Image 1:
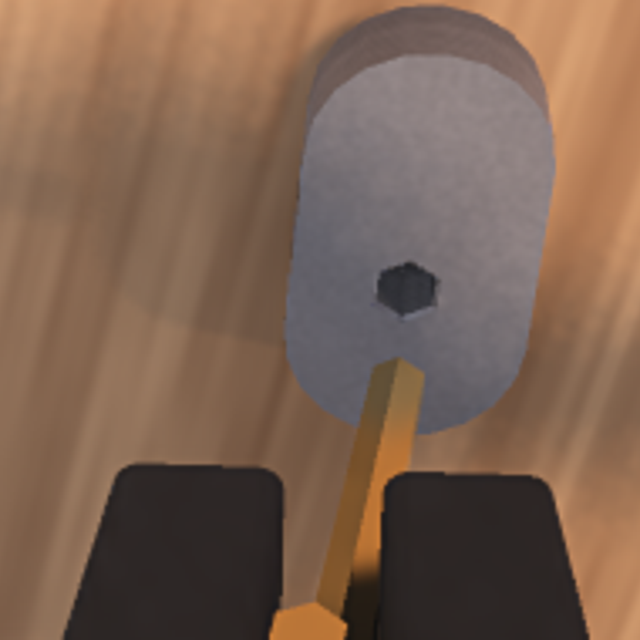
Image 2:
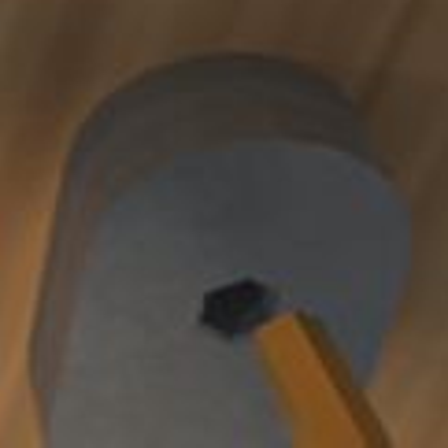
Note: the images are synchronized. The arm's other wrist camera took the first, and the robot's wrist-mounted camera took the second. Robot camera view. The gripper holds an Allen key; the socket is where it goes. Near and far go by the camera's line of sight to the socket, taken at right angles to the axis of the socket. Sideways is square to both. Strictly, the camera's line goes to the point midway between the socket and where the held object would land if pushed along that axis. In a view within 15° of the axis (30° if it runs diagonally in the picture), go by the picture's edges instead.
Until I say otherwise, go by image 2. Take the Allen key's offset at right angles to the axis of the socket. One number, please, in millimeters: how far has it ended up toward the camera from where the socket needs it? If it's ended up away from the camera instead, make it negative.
+3.1 mm

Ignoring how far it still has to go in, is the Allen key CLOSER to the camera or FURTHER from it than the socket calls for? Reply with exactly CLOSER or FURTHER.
CLOSER

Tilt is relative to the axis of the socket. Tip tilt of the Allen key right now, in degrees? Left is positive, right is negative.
+8°

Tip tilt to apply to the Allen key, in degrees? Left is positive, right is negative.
-8°

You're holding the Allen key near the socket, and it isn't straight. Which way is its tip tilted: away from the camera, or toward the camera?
toward

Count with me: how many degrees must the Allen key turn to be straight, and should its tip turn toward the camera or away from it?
6 degrees, away from the camera.
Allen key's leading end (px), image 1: [398, 379]
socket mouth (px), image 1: [405, 291]
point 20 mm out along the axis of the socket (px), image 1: [411, 535]
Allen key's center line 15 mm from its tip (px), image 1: [359, 558]
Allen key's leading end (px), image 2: [283, 332]
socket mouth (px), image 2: [241, 312]
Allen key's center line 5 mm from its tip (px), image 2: [333, 426]
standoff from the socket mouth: 4.2 mm
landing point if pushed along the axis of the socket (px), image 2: [257, 263]
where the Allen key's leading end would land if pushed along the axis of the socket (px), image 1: [398, 334]

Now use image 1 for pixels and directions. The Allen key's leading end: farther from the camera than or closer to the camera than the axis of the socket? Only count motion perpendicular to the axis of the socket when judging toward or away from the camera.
farther

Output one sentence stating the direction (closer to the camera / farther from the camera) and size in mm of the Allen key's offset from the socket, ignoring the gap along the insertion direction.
The Allen key is 3.5 mm farther from the camera.
